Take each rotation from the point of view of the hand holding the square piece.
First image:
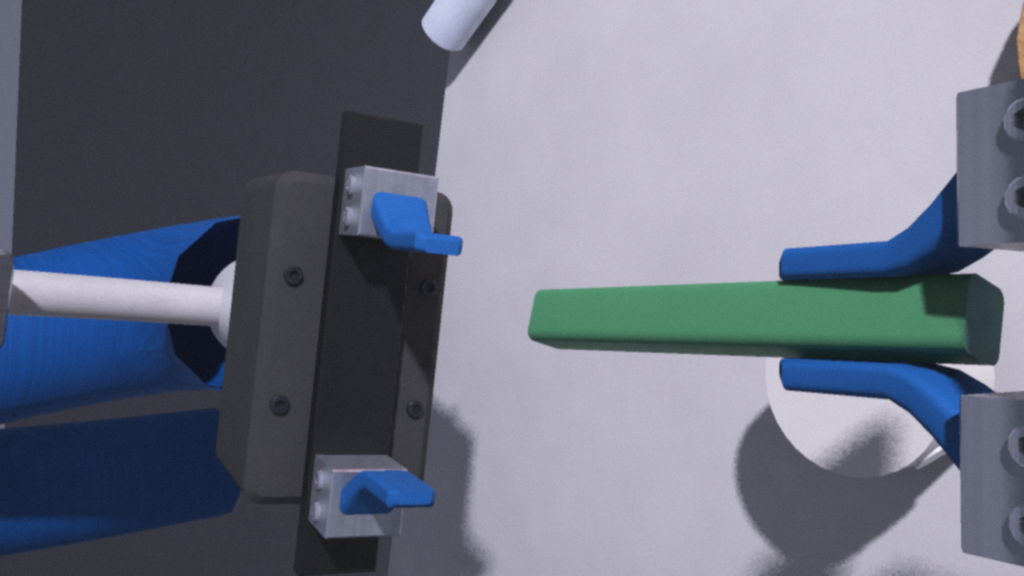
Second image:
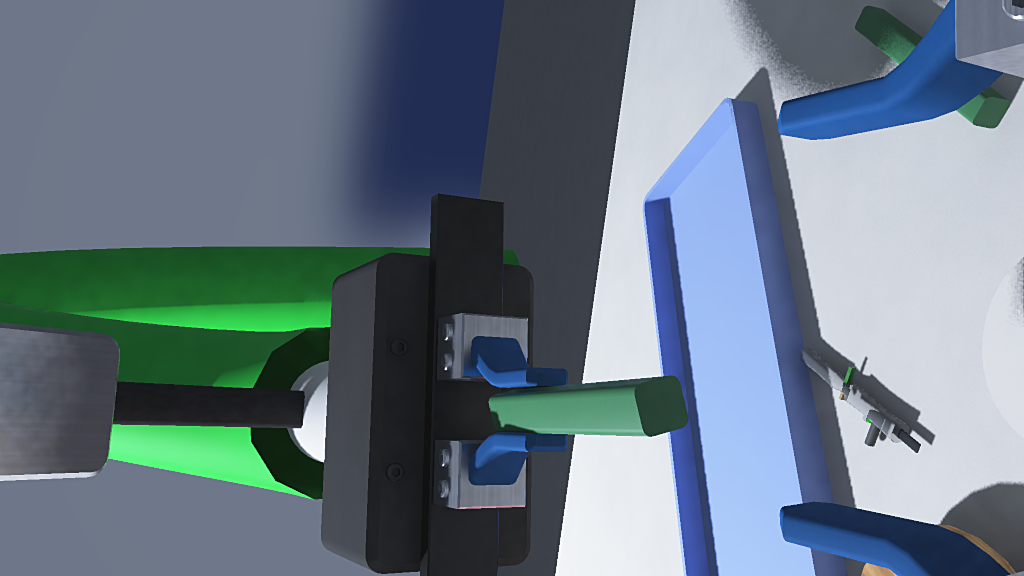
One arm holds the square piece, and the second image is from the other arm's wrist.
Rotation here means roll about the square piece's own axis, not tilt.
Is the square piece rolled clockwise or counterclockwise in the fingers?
Clockwise

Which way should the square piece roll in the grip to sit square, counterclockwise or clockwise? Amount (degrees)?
Counterclockwise, 15°
